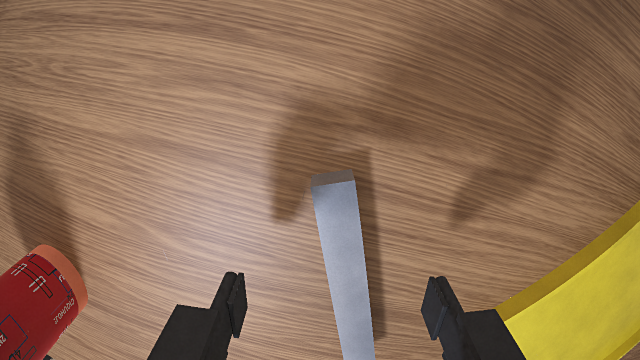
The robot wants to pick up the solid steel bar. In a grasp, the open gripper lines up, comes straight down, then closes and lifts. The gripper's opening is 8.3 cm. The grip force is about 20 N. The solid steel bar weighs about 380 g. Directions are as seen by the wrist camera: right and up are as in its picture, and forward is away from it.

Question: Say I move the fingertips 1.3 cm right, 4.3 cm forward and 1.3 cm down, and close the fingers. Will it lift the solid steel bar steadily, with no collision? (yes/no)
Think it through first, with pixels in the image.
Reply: Open fingertips: (284, 287) and (421, 288)
Their height above the table: 0.7 cm
Way in: clear.
The fingers overlap it by 1.1 cm from their tips.
Width at the pads: 2.4 cm
Once gripped, the pads press on it head-on.
Weight: about 380 g
Center of mass: (348, 283), 0.7 cm horizontally from the middle of where it's gripped
The pads can hold that.
Answer: yes
